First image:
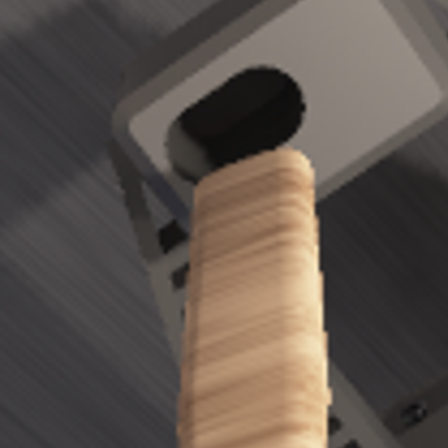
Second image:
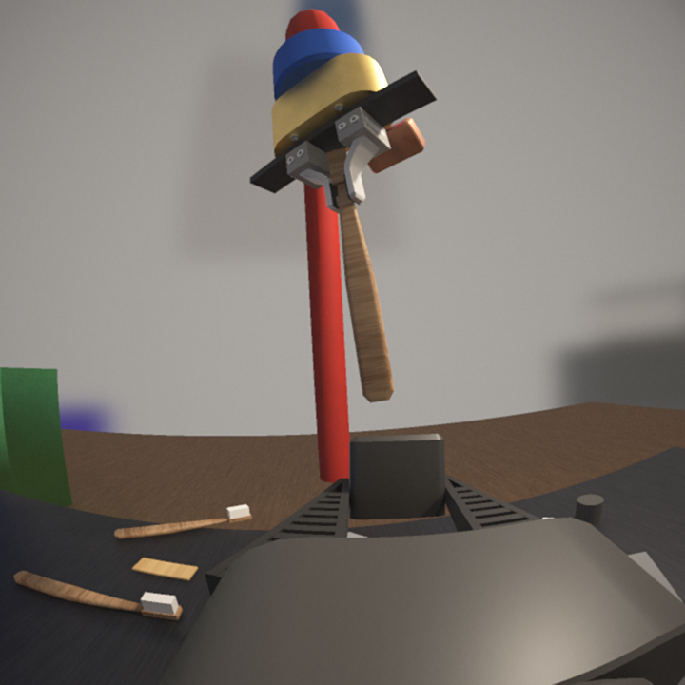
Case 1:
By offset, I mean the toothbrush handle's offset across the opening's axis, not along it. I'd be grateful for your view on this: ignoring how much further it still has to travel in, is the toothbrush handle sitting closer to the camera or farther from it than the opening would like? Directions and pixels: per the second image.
closer

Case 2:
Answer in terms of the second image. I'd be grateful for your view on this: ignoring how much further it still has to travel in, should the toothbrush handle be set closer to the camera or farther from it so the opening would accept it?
farther

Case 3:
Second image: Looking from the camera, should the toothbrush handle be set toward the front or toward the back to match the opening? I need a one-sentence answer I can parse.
It should be set toward the back.

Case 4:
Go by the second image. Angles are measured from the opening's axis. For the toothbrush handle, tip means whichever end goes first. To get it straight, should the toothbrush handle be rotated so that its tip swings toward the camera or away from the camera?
Toward the camera

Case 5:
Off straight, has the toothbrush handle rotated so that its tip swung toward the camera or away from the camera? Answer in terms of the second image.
Away from the camera

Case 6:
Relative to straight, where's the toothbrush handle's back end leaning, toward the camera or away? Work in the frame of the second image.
It's leaning toward the camera.

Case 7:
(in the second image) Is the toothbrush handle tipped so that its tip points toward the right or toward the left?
Its tip points toward the right.

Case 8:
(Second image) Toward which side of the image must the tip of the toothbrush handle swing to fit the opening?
Left

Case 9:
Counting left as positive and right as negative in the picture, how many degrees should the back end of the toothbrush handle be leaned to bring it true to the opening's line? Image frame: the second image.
-7.6°
